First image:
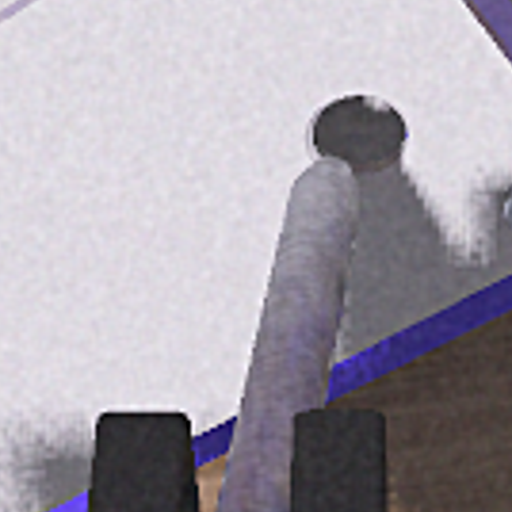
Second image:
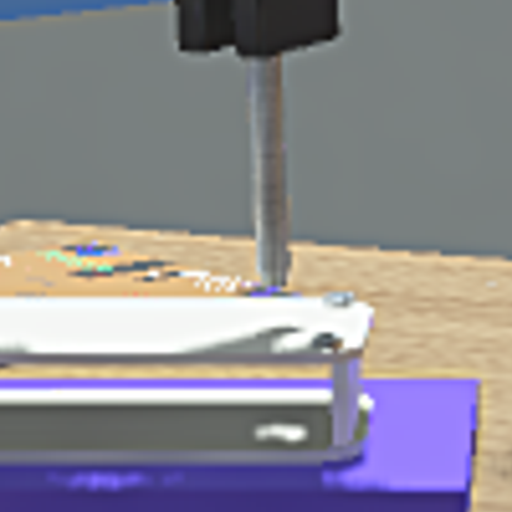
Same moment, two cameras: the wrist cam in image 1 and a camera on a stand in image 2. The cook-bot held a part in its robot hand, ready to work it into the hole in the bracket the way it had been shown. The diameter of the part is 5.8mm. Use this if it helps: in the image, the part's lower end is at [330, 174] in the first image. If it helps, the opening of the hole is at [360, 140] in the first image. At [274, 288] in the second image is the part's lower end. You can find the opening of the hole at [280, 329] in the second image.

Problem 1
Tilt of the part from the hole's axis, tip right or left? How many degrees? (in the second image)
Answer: right, 1 degree
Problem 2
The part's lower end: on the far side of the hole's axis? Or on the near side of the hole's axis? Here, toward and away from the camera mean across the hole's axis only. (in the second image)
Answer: far side
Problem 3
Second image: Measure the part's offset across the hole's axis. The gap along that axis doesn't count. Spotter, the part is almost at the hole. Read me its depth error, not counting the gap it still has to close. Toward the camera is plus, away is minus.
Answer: -2.5 mm
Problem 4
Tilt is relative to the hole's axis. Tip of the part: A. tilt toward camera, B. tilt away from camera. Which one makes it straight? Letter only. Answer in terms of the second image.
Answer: B
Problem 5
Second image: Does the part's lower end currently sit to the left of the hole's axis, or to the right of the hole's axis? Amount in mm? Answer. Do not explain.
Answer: left, 0.9 mm
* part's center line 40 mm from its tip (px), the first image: [260, 510]
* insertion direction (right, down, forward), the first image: [-0.01, -0.73, 0.68]
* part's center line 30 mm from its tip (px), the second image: [266, 106]
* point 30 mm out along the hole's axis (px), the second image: [277, 149]
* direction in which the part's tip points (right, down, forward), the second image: [0.03, 0.99, 0.14]
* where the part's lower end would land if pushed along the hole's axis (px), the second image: [275, 326]
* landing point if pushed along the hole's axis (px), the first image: [332, 126]
